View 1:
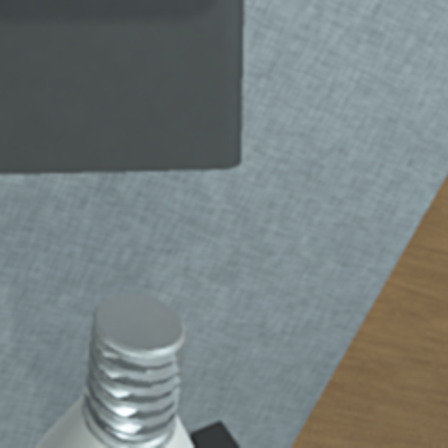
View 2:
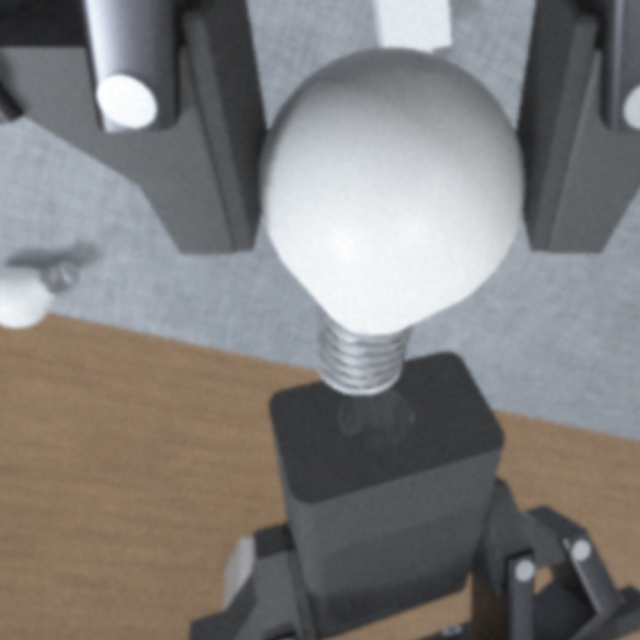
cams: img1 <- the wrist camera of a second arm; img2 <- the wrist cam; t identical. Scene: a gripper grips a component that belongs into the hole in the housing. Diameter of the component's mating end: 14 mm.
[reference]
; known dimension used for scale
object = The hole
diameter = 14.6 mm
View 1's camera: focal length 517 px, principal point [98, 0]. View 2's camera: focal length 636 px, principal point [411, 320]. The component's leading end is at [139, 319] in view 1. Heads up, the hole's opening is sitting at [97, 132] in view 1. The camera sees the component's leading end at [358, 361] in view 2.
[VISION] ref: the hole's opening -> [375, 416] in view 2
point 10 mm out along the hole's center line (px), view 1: [98, 194]
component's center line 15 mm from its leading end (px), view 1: [128, 418]
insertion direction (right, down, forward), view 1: [-0.01, -0.99, -0.10]
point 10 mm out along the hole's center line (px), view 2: [376, 382]
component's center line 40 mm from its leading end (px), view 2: [404, 129]
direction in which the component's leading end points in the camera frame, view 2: [-0.19, 0.69, 0.70]
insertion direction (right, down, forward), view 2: [-0.05, 0.72, 0.70]
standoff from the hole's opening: 26 mm
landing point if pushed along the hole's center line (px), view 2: [358, 455]
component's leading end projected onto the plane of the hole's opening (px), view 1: [138, 150]

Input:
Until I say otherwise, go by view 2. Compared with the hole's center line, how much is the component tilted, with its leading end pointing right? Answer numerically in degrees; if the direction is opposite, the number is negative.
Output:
-8

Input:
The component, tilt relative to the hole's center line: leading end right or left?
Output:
left

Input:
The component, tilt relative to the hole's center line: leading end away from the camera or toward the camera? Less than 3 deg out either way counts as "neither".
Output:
neither

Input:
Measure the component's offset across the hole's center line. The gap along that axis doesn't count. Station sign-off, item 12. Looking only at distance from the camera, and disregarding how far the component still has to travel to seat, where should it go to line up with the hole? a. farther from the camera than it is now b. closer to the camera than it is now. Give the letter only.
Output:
a
